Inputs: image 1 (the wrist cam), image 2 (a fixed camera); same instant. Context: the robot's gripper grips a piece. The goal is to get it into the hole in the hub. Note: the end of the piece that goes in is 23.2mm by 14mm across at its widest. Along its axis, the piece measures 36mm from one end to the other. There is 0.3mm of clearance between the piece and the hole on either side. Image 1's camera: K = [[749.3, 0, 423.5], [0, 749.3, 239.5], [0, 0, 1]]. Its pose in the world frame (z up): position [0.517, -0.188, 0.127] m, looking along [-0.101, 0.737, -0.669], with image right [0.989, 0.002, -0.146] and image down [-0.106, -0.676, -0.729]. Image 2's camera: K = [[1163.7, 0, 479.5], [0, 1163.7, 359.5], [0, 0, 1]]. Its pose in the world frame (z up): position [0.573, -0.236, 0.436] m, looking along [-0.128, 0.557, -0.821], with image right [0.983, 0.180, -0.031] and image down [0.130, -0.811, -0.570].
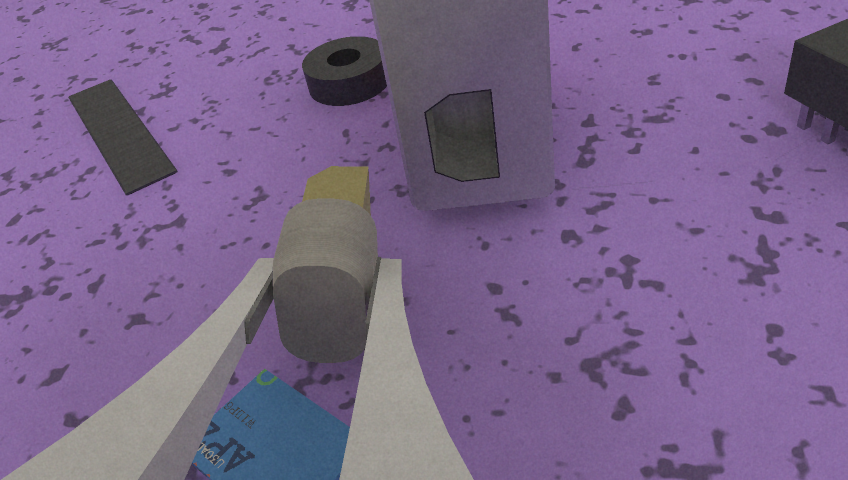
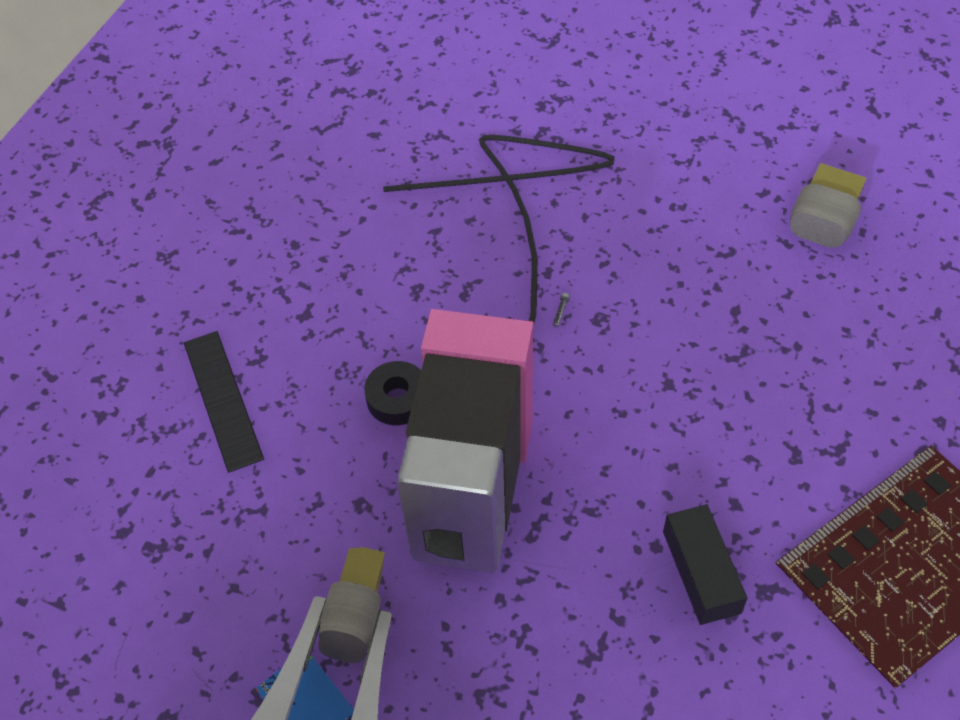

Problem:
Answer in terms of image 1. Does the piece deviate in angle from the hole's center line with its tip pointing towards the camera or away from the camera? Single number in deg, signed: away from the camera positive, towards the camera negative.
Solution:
3.6

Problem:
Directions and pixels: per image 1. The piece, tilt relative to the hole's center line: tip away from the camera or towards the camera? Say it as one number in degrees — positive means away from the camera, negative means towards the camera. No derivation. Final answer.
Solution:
3.6

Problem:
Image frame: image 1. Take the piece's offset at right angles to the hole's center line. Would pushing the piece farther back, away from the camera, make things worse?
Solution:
Yes

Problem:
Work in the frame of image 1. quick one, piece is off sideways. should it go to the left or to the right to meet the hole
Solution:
to the right

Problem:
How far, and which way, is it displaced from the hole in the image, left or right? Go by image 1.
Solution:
28 mm left

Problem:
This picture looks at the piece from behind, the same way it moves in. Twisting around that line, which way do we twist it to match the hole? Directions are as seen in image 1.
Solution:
Counterclockwise.

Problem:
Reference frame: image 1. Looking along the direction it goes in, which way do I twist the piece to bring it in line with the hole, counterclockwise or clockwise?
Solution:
Twist it 8.8° counterclockwise.
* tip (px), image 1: (340, 207)
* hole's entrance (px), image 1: (462, 139)
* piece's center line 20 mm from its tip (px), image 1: (330, 262)
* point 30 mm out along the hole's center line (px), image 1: (467, 225)
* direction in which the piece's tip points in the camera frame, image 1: [0.02, -0.63, 0.78]
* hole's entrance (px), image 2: (443, 543)
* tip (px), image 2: (365, 561)
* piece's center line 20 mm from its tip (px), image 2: (352, 607)
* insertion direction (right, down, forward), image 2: [0.18, -0.81, 0.56]
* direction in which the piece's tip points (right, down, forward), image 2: [0.19, -0.77, 0.61]
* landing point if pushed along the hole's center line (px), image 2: (370, 542)
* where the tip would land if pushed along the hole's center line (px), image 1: (343, 185)
